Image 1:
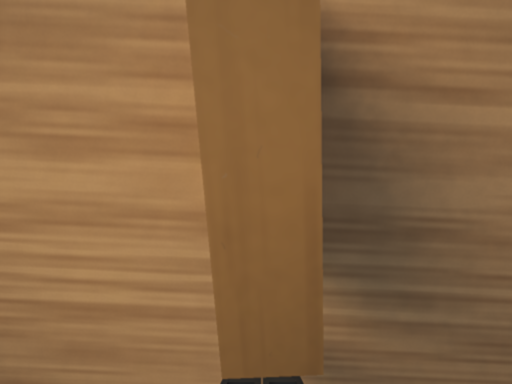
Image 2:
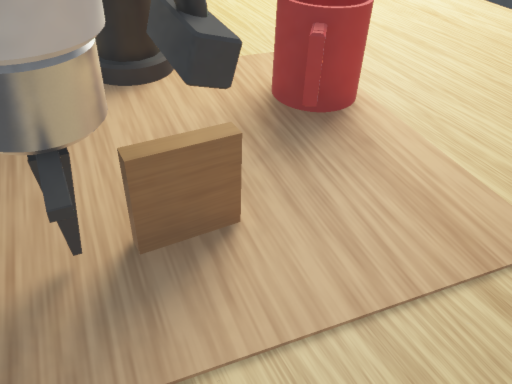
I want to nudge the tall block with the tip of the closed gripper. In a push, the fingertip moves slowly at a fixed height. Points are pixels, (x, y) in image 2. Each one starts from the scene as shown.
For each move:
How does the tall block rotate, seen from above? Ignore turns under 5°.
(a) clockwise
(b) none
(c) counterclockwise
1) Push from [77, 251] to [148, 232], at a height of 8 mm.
b
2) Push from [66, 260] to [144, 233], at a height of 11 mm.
b
